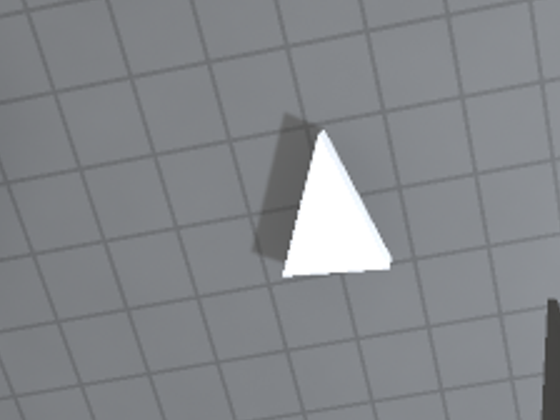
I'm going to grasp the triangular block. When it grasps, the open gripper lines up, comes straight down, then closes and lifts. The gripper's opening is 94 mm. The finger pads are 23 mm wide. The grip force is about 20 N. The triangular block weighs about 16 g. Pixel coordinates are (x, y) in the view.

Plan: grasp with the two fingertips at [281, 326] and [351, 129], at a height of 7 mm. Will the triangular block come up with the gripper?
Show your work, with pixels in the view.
Way in: clear.
The fingers overlap it by 6 mm from their tips.
Width at the pads: 56 mm
Once gripped, the pads press on it about 10° from head-on.
Weight: about 16 g
Center of mass: [332, 223], 8 mm horizontally from the middle of where it's gripped
The pads can hold that.
Answer: Yes.
